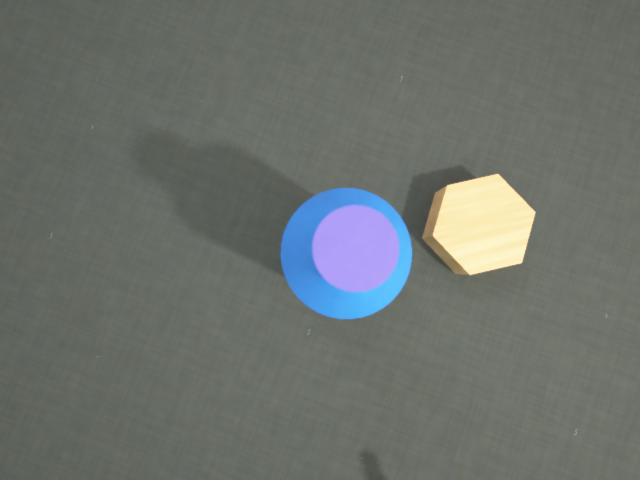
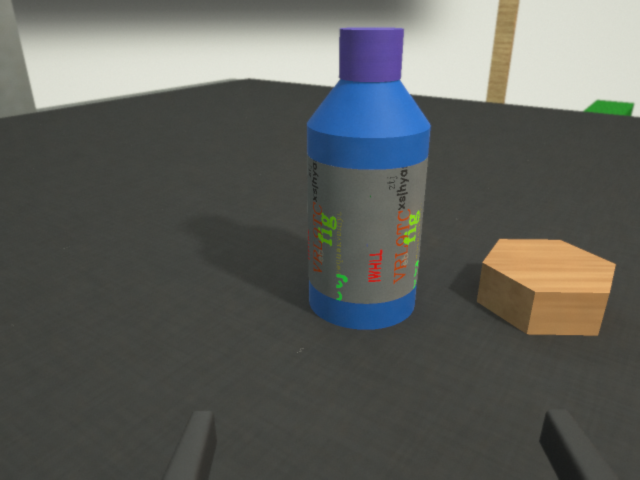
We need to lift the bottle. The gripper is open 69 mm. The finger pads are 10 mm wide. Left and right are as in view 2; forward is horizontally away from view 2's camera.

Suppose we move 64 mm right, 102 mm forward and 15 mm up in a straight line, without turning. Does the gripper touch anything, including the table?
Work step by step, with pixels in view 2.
Path of the gripper's tip: [379, 427] to [522, 195]
Height above the table: 65 mm to 80 mm
Nothing is in the way.
Answer: No.
